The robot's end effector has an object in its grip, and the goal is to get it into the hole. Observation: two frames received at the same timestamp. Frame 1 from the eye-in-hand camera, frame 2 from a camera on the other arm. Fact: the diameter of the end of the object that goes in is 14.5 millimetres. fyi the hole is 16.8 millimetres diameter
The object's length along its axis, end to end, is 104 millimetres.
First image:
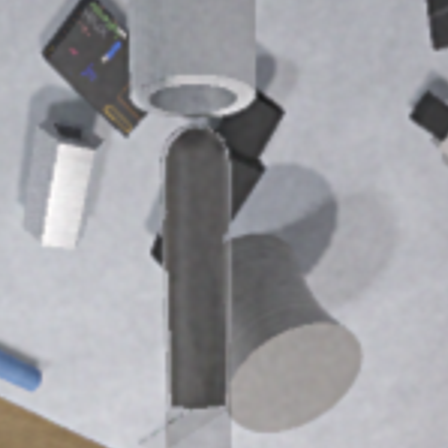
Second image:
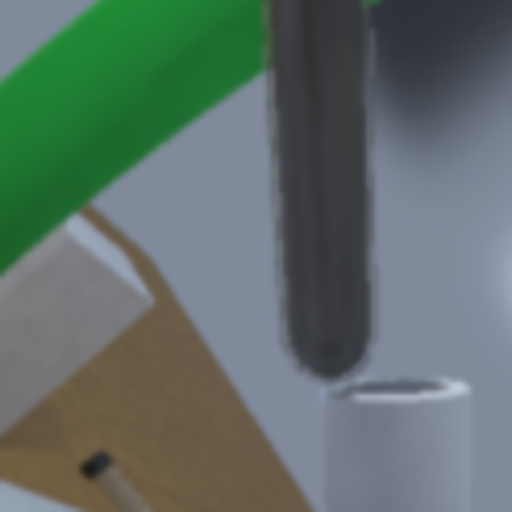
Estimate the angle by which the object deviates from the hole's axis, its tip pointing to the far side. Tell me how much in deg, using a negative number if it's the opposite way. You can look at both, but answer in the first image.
0

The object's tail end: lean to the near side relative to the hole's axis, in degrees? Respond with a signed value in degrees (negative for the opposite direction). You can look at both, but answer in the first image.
0

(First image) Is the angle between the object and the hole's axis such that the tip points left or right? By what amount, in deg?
0°

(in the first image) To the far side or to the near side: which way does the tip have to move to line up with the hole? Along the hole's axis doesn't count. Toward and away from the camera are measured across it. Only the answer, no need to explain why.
Near side
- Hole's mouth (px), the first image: x=192, y=100
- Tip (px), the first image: x=193, y=125
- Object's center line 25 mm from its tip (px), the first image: x=195, y=253
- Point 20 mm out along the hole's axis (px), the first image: x=194, y=213
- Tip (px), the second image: x=330, y=382
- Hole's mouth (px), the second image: x=395, y=387
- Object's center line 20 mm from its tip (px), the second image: x=325, y=240
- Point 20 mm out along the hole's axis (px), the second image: x=393, y=251
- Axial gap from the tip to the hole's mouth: 2 mm
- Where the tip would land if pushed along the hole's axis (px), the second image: x=331, y=392
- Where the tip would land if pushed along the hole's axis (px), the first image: x=193, y=117
